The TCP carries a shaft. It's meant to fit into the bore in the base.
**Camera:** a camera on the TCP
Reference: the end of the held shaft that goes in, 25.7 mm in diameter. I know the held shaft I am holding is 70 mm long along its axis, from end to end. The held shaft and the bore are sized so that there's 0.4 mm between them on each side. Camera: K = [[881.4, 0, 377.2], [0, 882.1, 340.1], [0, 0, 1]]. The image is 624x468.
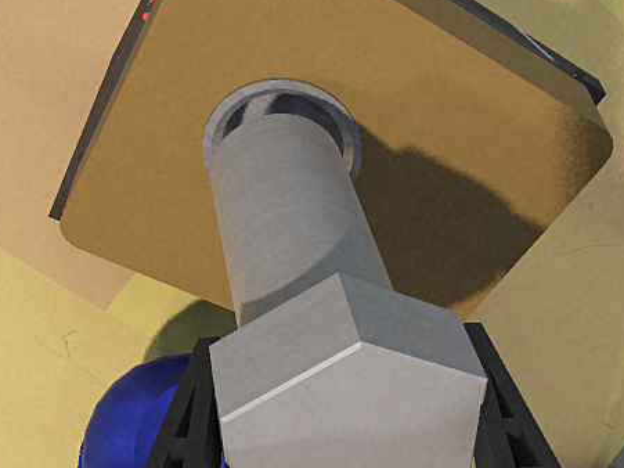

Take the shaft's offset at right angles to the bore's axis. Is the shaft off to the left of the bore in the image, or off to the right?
It's off to the left.
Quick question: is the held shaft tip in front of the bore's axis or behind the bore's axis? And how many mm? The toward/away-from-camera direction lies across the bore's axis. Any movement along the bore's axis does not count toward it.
in front, 7.0 mm
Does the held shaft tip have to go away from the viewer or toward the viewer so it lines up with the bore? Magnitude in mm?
away, 7.0 mm
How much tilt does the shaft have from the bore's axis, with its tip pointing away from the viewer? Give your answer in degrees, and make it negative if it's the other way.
0
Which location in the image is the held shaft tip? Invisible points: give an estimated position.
[277, 173]
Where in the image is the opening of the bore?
[282, 154]
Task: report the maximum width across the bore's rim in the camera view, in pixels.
124 px
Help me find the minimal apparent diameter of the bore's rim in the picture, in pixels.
107 px
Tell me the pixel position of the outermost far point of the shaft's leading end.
[275, 227]
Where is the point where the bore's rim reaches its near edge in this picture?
[284, 97]
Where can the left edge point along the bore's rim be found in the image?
[220, 151]
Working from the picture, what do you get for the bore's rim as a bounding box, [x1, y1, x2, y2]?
[220, 98, 343, 205]
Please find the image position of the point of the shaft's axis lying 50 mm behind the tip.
[328, 351]
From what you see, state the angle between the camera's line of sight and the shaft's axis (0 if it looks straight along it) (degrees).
34 degrees
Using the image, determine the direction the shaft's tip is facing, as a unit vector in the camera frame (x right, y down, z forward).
[-0.24, -0.68, 0.70]
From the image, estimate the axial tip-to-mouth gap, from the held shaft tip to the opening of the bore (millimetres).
19.1 mm
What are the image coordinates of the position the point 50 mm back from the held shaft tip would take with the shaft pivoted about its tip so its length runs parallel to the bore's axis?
[272, 351]
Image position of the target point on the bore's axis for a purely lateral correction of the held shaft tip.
[281, 204]
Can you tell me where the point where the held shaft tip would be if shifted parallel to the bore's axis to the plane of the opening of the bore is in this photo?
[278, 124]
